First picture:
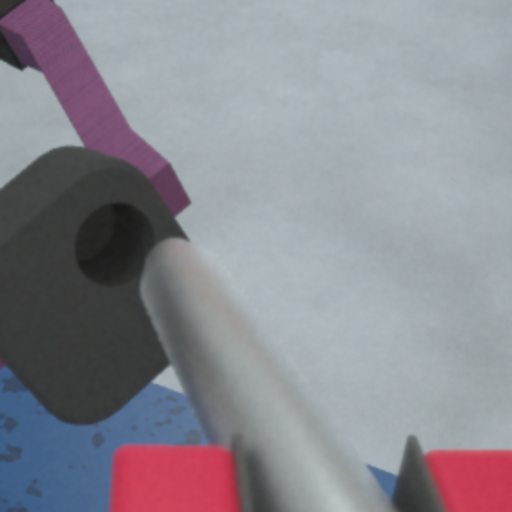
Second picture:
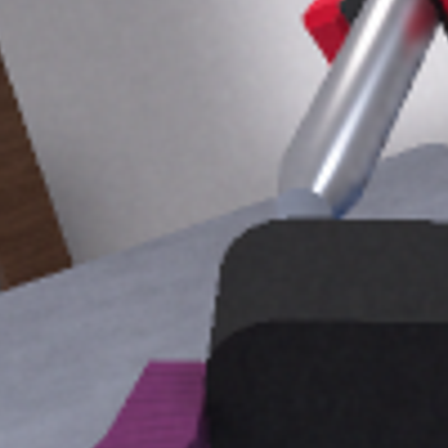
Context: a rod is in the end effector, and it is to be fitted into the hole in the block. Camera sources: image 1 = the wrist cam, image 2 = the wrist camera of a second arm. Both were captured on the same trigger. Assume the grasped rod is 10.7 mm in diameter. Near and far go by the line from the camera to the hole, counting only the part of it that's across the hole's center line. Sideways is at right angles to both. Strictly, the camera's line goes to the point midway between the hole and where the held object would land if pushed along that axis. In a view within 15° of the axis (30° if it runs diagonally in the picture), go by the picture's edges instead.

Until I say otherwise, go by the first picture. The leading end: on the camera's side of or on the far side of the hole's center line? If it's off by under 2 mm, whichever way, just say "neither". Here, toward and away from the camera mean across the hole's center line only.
neither

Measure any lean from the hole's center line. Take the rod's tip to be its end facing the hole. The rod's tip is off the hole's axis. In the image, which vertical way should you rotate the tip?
Down

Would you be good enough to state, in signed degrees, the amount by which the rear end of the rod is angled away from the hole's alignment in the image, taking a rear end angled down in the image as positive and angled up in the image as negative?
+12.8°

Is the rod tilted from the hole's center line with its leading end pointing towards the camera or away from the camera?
away

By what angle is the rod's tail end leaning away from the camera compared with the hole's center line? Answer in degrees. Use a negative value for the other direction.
-7.5
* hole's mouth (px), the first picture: (115, 245)
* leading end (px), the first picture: (172, 264)
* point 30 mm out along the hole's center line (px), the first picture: (215, 305)
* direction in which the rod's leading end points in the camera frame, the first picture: [-0.21, -0.50, 0.84]
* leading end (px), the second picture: (304, 212)
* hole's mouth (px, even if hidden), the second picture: (312, 302)
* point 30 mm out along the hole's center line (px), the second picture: (322, 147)
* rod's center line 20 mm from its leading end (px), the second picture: (351, 117)
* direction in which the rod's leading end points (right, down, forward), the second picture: [-0.28, 0.70, -0.66]
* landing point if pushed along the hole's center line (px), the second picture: (297, 300)
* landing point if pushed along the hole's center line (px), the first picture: (123, 236)
